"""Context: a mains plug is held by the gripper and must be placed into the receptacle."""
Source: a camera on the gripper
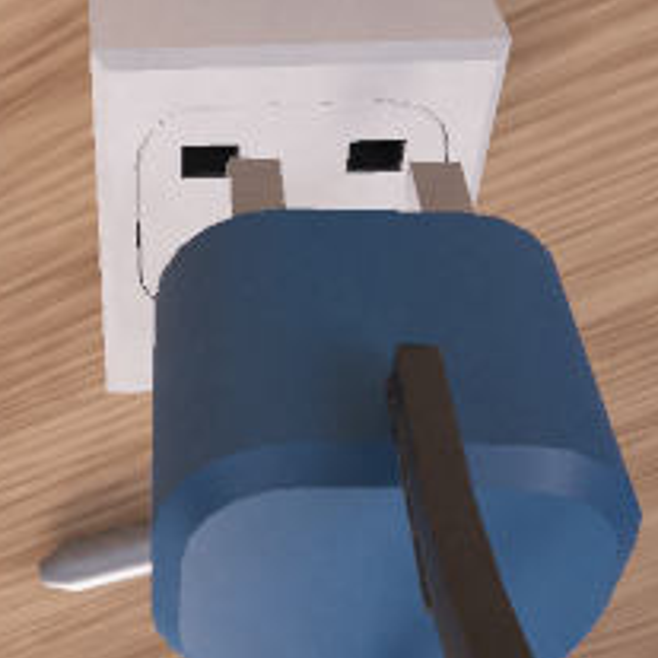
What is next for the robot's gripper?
Swing the mains plug's tail end 3° right, pivoting on its tip. Move the mains plug 5.3 mm left and 4.8 mm farther from the camera. Then slide it straight in.
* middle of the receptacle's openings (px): (288, 215)
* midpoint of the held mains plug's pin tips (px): (333, 231)
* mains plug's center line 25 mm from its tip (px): (354, 369)
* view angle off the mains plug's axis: 39°
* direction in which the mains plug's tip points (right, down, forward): [0.00, -0.69, 0.72]
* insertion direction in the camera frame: [-0.05, -0.71, 0.71]
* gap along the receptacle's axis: 11.0 mm
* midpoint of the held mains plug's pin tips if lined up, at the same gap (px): (298, 268)
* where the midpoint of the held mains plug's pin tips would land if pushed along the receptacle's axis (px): (321, 179)
